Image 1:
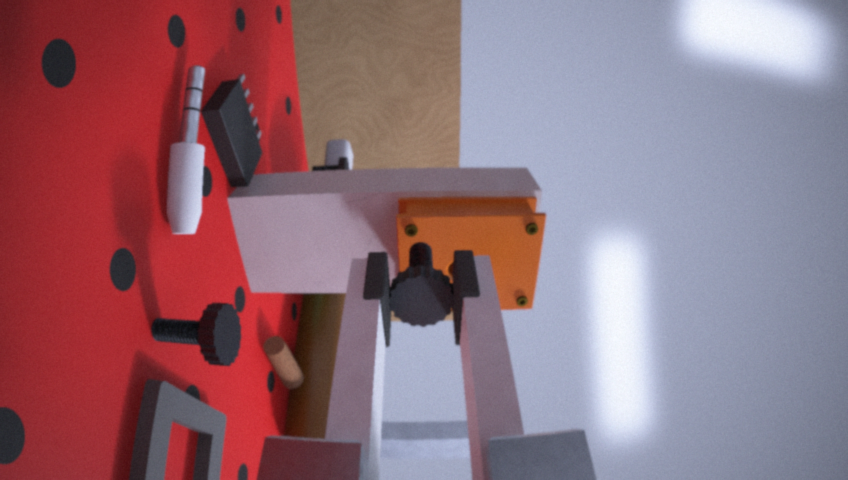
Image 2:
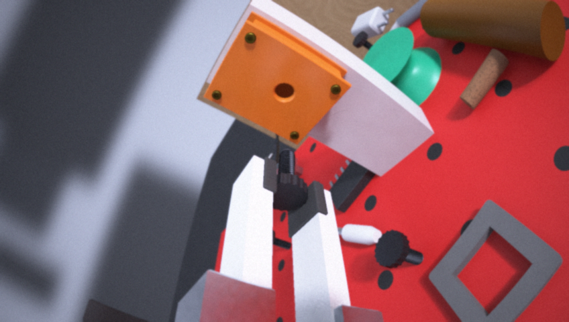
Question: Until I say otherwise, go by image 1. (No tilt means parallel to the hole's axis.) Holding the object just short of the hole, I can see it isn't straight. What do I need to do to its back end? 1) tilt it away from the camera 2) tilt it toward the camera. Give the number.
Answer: 2
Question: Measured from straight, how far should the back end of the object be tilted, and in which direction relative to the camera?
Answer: 2°, toward the camera
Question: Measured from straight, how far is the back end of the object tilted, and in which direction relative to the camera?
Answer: 2°, away from the camera
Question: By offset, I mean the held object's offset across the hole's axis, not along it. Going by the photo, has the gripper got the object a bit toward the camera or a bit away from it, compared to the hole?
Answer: A bit toward the camera, 21 mm.
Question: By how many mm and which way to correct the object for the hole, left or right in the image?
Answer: 14 mm right
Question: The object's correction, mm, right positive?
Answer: 14 mm
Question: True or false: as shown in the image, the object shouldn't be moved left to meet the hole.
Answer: True
